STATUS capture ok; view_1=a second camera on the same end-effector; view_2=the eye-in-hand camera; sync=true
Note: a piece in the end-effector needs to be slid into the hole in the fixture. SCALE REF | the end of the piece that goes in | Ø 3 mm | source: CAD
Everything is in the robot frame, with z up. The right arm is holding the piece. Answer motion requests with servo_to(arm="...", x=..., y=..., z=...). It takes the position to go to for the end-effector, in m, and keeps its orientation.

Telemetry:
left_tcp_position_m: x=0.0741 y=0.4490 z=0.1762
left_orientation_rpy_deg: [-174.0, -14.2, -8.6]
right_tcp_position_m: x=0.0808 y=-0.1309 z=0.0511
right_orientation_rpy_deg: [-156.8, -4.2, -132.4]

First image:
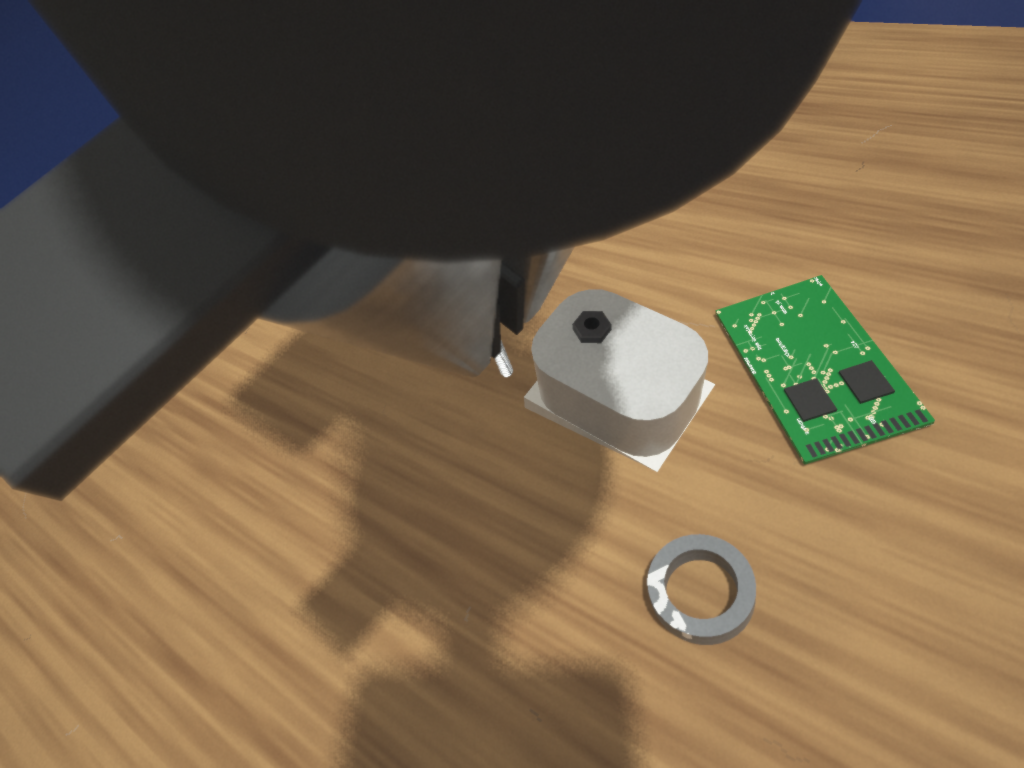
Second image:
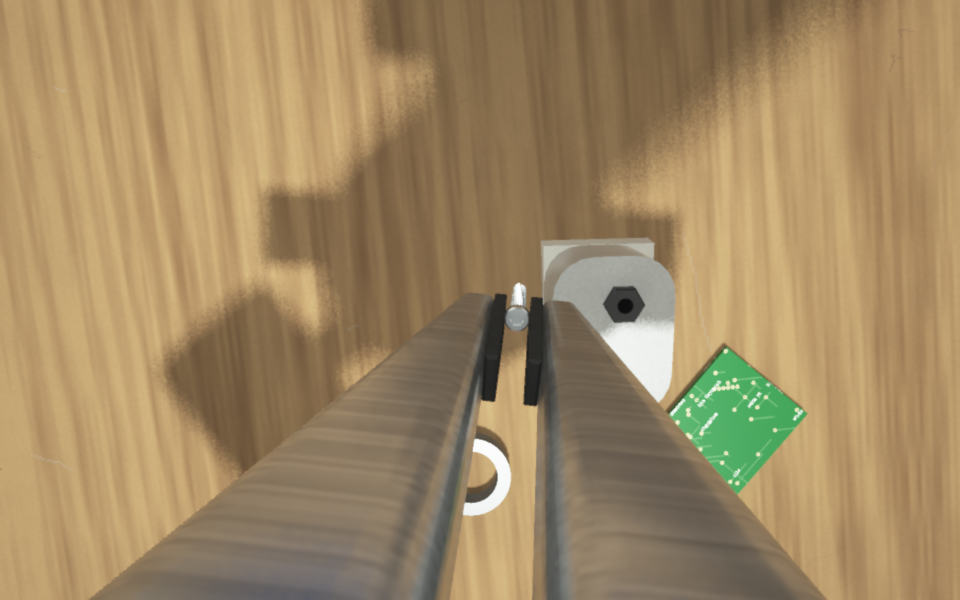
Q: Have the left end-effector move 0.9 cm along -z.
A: servo_to(arm="left", x=0.0741, y=0.4490, z=0.1672)
